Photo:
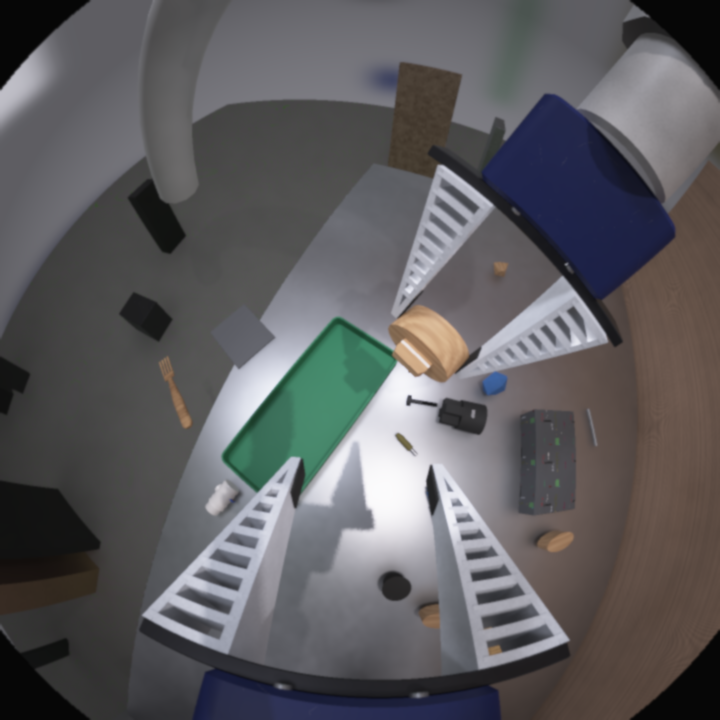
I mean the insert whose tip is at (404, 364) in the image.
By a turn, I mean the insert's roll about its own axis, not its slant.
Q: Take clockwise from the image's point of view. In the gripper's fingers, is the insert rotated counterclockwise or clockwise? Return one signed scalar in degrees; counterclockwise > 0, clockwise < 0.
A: 10
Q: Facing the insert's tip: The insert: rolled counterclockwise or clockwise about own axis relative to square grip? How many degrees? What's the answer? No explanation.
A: Counterclockwise, 10°
